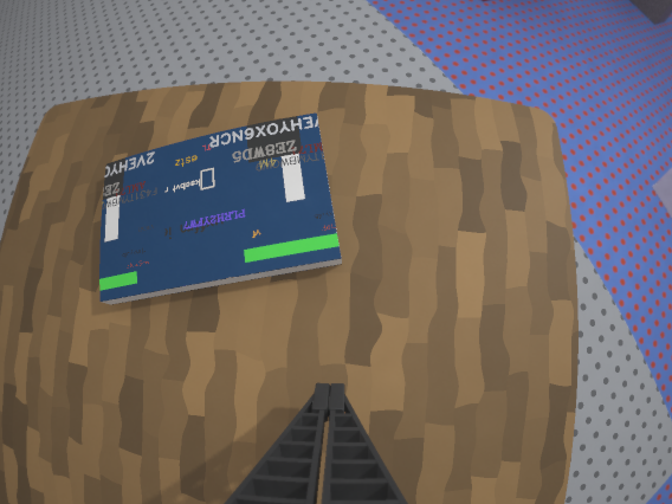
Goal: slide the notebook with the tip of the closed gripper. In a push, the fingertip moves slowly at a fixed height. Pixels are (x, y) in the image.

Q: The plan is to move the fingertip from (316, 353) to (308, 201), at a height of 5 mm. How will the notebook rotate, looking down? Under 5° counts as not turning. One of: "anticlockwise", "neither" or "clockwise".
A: anticlockwise
